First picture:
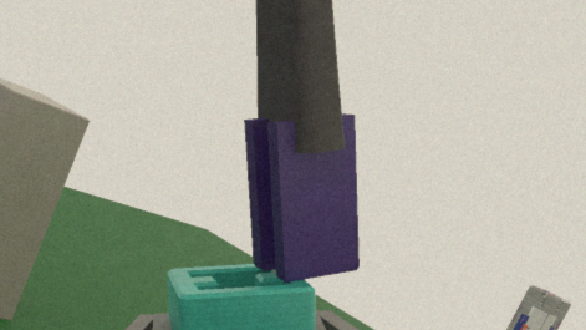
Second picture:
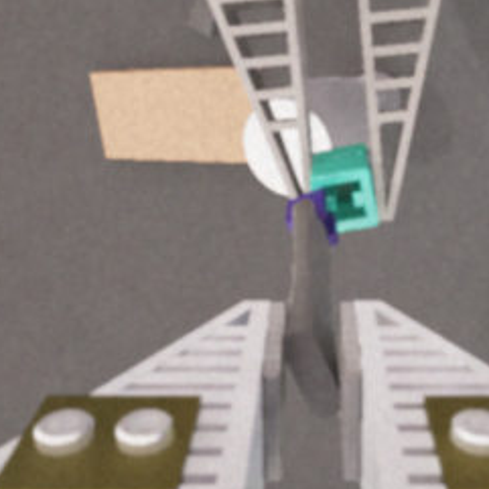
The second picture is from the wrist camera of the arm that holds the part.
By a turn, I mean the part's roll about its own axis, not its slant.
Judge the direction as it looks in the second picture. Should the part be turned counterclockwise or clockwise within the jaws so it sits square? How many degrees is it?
23.3 degrees clockwise
